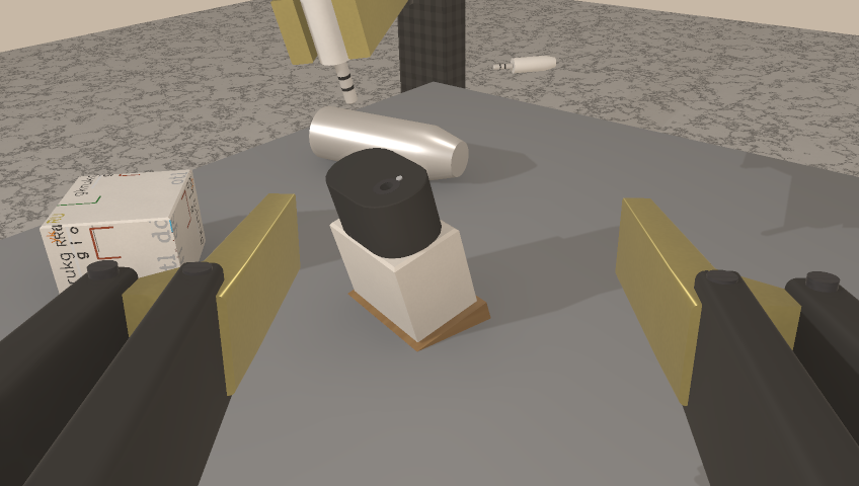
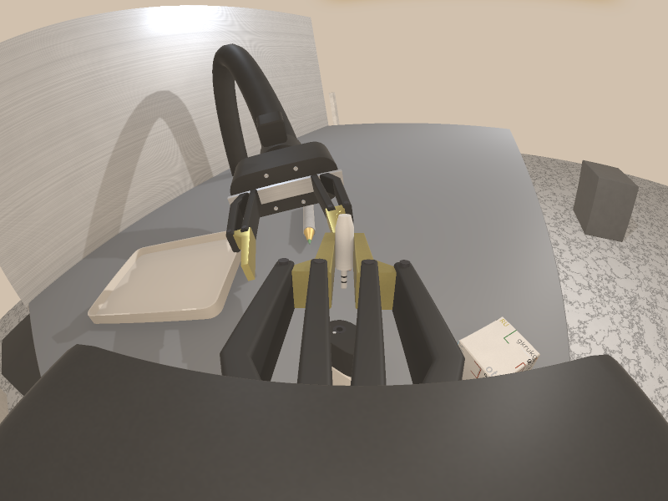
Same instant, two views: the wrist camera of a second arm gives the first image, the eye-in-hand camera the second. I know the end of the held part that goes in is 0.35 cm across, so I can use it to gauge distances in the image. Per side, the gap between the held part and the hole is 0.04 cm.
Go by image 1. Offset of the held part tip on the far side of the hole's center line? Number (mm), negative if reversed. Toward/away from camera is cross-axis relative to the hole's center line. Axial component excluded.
-0.9
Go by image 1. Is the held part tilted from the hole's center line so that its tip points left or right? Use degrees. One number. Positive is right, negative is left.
-0.7
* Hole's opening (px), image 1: (386, 186)
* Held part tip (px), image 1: (352, 101)
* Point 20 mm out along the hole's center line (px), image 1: (368, 129)
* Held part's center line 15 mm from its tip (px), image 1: (337, 53)
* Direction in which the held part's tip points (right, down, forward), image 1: [0.21, 0.76, 0.61]
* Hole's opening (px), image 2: (339, 329)
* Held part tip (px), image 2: (343, 288)
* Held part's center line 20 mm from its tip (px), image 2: (344, 257)
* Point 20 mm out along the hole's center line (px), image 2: (340, 303)
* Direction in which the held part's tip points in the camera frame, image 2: [0.00, 0.93, 0.36]
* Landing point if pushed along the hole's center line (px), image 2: (341, 327)
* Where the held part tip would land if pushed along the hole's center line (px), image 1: (380, 189)
